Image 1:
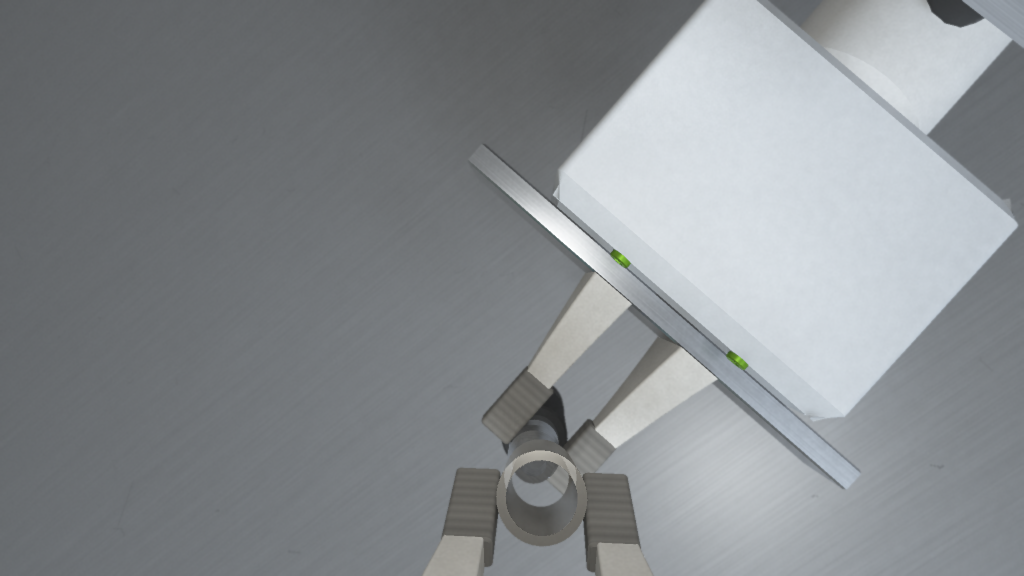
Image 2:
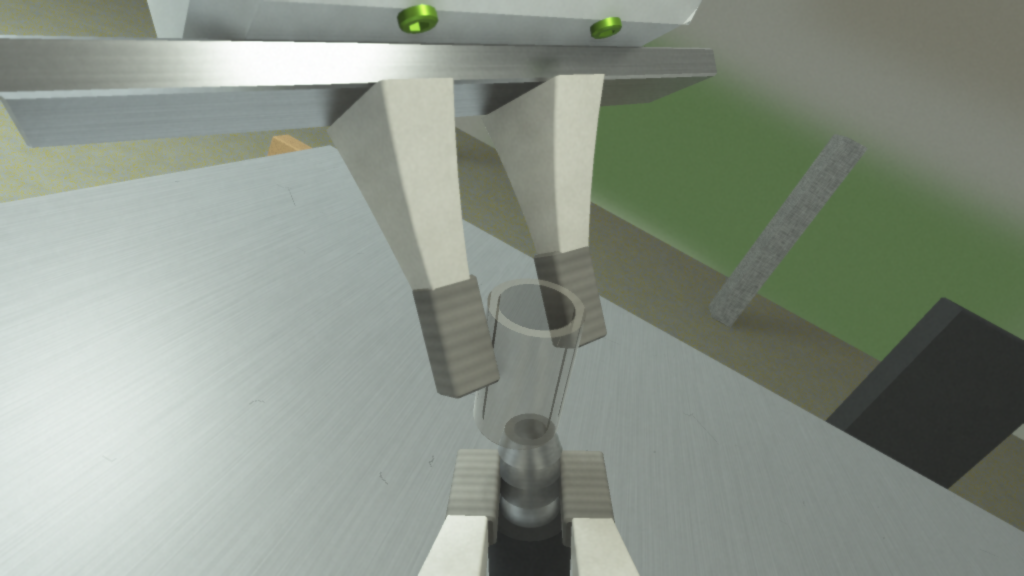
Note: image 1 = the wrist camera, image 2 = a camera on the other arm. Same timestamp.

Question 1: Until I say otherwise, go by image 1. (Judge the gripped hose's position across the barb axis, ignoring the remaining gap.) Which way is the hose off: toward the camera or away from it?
Away from the camera, 2 mm.
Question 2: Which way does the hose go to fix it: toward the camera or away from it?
Toward the camera, 2 mm.
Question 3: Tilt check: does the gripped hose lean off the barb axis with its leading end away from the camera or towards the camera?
Away
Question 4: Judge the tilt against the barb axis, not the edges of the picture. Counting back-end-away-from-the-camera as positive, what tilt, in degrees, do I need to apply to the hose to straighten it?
13 degrees
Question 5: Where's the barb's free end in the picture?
[533, 462]
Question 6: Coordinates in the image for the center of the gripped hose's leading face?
[540, 476]
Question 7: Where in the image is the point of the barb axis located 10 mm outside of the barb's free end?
[532, 479]
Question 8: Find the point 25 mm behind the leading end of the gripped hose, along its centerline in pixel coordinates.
[541, 496]
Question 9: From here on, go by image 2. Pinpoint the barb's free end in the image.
[530, 428]
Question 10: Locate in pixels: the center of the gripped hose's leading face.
[516, 416]
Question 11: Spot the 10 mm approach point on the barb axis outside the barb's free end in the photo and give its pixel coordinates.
[530, 385]
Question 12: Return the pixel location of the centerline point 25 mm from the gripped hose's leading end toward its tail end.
[535, 312]
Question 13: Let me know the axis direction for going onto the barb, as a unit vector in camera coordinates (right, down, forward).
[0.01, 0.92, 0.39]
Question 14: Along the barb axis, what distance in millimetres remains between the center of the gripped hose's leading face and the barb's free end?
2 mm
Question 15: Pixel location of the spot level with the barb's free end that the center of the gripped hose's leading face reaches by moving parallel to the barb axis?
[516, 426]
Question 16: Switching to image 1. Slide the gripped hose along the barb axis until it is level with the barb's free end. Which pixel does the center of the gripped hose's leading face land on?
[540, 472]
